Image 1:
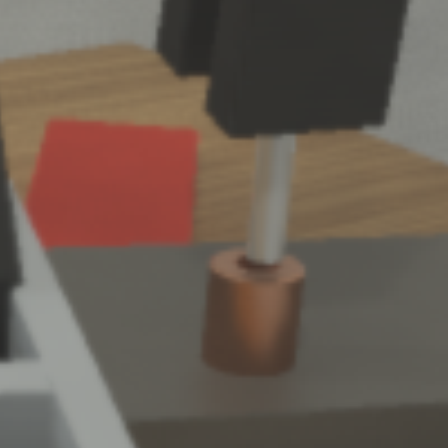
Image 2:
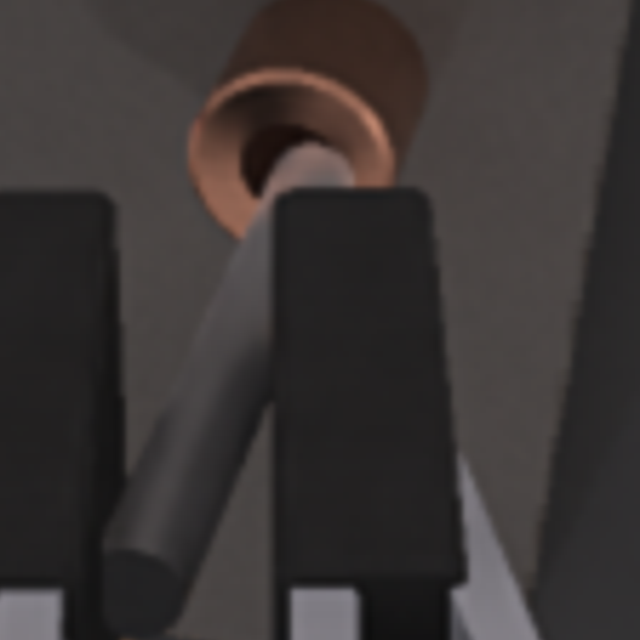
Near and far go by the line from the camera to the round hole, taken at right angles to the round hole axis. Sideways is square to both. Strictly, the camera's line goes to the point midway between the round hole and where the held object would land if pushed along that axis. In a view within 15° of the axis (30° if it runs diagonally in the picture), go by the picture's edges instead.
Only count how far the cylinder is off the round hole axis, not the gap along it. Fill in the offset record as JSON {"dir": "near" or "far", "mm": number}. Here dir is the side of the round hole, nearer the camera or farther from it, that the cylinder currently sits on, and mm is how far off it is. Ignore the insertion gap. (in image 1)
{"dir": "near", "mm": 1.3}

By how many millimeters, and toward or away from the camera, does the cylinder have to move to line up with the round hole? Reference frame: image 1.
1.3 mm away from the camera.

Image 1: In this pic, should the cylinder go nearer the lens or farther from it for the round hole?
Farther

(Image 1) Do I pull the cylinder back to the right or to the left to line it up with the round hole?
left
